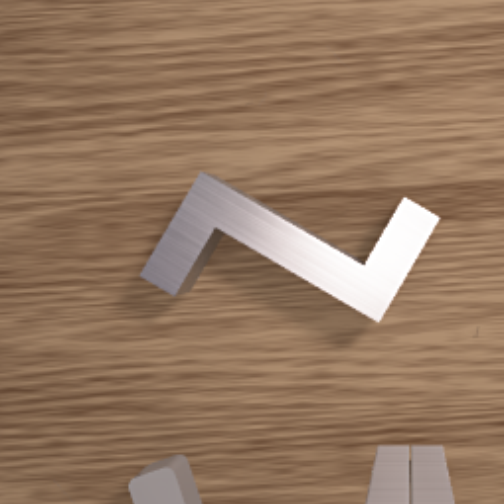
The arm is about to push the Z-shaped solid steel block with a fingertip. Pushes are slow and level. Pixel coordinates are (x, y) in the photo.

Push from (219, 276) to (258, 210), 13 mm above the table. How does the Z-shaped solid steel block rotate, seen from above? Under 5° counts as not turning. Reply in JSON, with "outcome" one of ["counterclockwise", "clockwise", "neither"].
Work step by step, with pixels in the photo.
In the photo, it goes mostly up.
The center of mass is at (293, 246).
The push's line passes left of the center of mass.
Pushing up, left of the center of mass, turns it clockwise.
Answer: {"outcome": "clockwise"}
